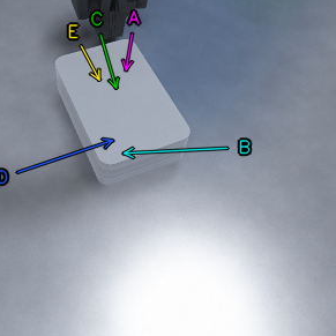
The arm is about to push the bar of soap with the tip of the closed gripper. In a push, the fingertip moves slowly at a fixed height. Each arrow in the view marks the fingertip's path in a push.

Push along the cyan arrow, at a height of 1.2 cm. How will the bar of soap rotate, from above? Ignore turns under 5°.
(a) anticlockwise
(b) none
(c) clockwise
c
